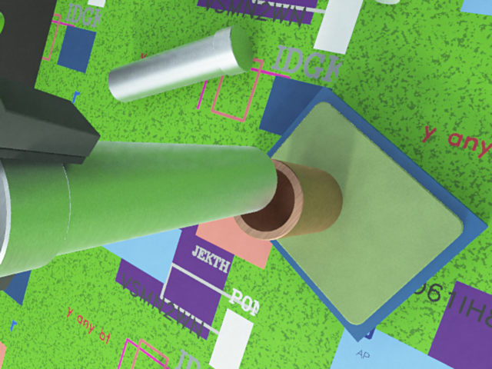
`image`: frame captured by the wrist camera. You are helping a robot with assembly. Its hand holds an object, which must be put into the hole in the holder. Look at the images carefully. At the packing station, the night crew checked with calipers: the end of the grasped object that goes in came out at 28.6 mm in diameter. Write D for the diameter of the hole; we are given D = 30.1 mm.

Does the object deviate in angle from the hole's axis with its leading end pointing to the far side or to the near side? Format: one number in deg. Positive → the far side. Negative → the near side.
-1.9

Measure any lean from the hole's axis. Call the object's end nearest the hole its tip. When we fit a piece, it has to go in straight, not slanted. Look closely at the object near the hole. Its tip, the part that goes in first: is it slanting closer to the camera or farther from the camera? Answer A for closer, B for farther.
A

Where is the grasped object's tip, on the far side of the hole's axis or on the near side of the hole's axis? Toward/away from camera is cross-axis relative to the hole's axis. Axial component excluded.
far side

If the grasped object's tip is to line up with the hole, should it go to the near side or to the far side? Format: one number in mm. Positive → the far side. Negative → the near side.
-1.4

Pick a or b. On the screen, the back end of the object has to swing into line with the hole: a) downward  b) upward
b
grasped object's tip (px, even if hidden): (250, 179)
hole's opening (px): (264, 199)
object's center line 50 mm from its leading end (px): (174, 185)
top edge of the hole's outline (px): (266, 166)
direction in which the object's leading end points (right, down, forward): [0.52, -0.04, 0.85]
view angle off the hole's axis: 26.4°
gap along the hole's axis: 12.8 mm
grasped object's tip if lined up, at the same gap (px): (251, 198)
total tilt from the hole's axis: 6.1°
